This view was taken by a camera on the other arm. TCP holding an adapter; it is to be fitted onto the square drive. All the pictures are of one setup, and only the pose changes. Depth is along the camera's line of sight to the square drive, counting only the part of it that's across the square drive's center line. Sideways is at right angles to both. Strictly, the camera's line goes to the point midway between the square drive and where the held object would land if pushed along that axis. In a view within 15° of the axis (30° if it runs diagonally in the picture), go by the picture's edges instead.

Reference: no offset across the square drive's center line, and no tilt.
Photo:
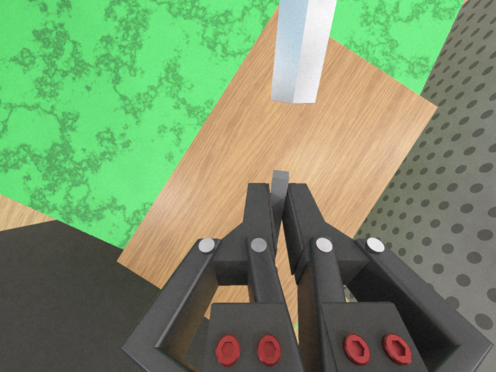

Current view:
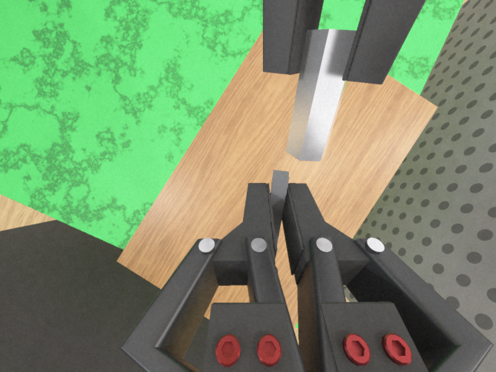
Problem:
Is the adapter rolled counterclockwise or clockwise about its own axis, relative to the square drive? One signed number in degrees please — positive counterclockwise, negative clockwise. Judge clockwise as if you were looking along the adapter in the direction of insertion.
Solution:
-21
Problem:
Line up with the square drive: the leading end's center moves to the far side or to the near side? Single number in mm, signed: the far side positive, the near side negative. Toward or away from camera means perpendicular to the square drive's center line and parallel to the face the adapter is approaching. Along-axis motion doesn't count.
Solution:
-4.8
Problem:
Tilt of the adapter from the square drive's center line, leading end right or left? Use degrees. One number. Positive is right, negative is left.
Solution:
-1

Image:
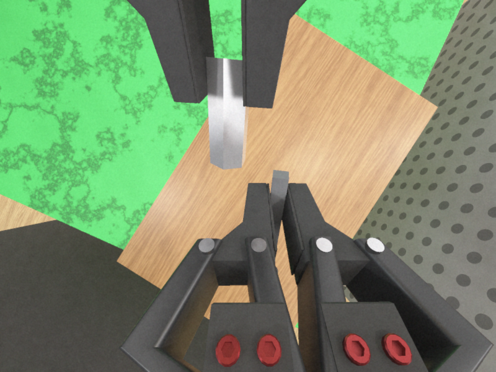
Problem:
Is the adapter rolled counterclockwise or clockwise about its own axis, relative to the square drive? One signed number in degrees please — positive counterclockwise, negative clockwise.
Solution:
0
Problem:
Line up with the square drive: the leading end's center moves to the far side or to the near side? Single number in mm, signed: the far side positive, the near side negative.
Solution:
-6.4
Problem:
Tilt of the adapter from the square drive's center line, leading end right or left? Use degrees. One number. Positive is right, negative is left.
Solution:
-2

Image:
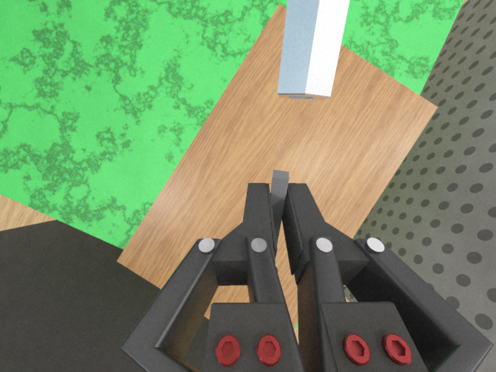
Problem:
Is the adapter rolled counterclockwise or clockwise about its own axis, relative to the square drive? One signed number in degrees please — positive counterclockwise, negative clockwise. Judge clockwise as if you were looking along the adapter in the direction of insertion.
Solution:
0
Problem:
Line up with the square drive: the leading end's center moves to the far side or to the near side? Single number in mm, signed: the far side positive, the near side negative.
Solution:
8.5

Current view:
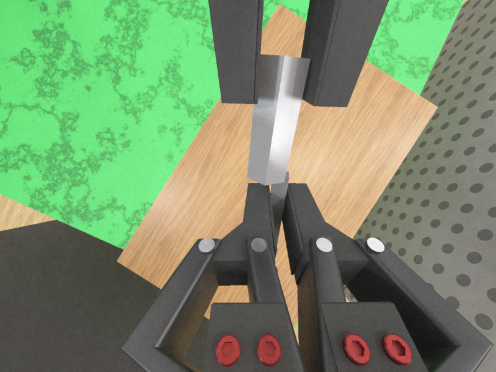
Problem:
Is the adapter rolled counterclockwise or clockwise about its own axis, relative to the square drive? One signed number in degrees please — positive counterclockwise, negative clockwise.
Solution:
3
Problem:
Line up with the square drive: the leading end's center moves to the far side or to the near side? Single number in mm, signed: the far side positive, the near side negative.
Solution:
5.3
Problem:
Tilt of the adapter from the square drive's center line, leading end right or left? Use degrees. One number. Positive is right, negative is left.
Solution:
-2

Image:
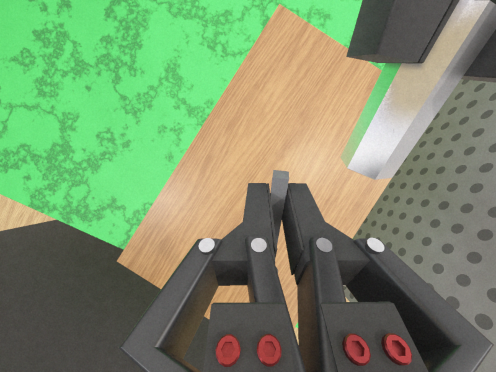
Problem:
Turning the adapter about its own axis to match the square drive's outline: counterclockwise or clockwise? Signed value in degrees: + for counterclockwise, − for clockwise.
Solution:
-1
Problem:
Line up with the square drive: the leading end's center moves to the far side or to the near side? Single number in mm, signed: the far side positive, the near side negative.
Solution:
3.2
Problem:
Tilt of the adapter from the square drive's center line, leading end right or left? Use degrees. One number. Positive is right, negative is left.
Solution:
-7

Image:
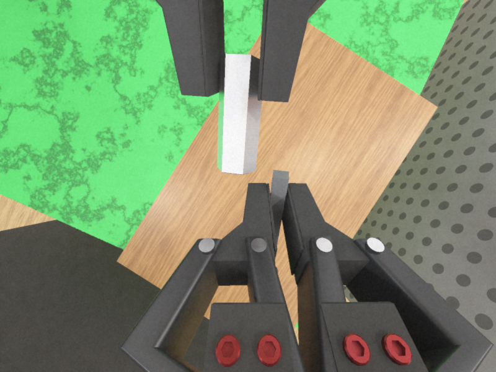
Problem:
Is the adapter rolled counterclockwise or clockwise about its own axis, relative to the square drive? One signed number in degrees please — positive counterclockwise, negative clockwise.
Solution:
-30
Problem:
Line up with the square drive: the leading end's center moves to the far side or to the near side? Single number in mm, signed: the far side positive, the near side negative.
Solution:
1.8
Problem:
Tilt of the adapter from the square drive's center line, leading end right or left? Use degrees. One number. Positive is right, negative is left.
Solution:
-1
